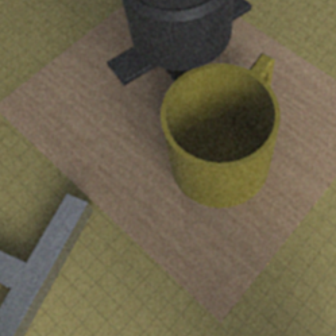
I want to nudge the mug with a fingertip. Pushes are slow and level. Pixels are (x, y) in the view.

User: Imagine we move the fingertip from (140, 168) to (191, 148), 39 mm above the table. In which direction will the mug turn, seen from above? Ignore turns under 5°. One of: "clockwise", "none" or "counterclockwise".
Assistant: none
